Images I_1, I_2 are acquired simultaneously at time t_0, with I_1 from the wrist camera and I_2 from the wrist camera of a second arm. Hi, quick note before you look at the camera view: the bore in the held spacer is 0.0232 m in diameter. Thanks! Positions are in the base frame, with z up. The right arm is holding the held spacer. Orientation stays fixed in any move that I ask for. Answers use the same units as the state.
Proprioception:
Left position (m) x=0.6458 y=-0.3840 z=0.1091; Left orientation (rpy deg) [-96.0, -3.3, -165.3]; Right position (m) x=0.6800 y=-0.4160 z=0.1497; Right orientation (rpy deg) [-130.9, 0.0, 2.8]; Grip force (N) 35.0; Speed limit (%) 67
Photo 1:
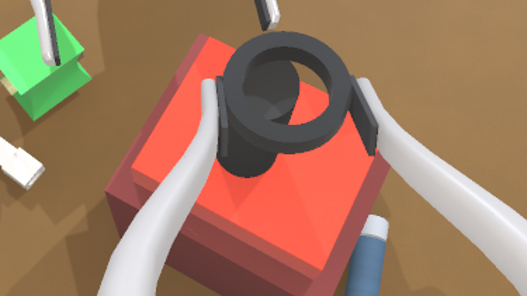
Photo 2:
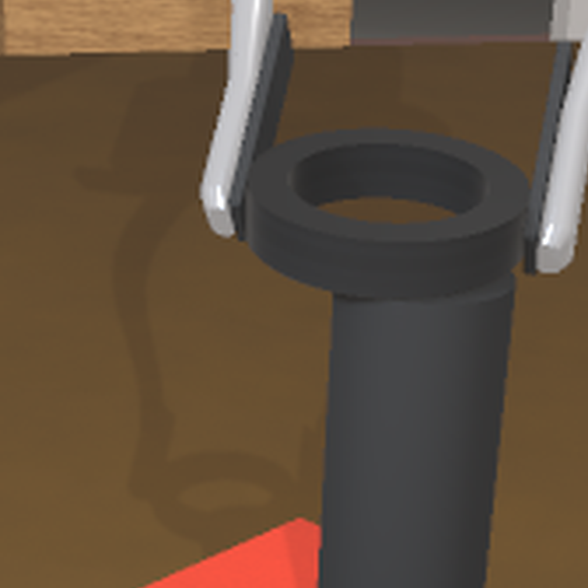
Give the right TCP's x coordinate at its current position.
0.6800
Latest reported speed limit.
67%
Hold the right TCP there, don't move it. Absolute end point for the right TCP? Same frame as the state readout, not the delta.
x=0.6800 y=-0.4160 z=0.1497
